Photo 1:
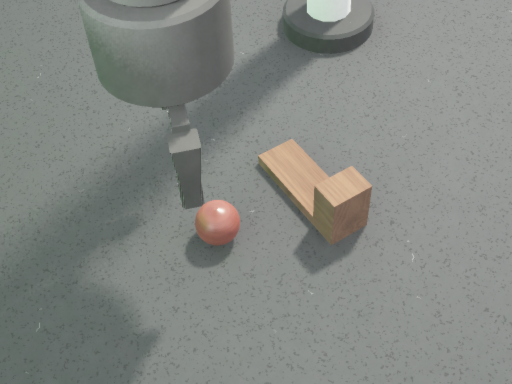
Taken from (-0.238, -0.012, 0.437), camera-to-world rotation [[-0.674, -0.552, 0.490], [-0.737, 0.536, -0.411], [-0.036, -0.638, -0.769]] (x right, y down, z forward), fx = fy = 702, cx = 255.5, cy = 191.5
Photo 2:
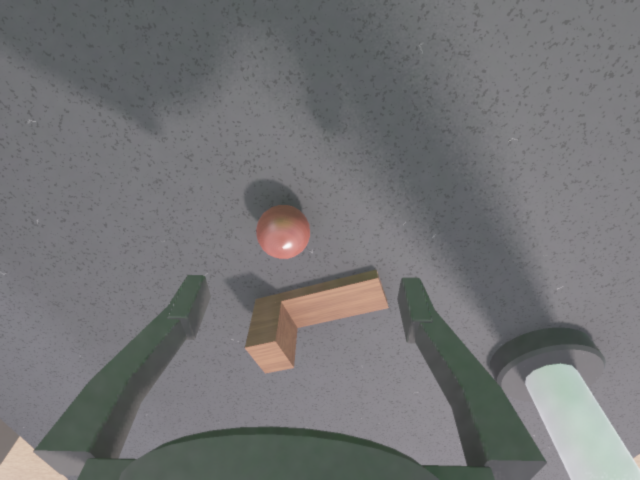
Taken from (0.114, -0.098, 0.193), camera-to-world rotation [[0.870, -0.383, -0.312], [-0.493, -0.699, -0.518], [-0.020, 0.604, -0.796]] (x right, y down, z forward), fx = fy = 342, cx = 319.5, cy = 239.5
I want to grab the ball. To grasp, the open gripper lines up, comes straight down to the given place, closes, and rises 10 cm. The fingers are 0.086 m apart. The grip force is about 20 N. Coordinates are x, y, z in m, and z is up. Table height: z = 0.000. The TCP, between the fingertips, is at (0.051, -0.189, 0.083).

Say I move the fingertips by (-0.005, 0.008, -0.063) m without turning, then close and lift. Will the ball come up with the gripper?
No.

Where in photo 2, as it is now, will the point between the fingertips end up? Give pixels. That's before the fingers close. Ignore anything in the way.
(294, 205)

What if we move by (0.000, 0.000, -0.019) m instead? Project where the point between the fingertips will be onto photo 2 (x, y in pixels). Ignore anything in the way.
(305, 259)

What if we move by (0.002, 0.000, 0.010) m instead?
(305, 303)

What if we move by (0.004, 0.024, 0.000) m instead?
(281, 247)

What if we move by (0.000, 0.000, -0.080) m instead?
(310, 197)
